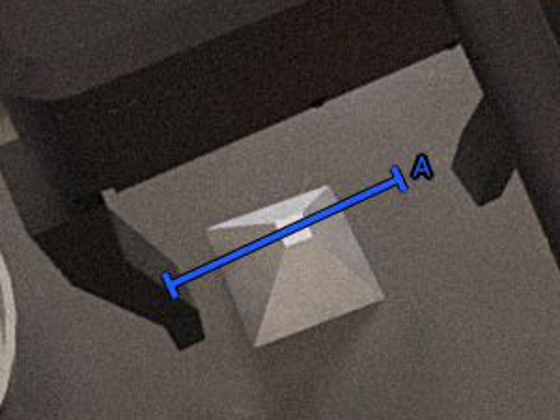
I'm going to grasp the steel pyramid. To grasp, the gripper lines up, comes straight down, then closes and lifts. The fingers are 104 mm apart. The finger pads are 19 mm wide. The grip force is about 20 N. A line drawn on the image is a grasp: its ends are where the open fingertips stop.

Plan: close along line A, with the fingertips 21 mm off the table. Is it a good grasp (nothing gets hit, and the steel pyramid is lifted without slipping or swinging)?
No.
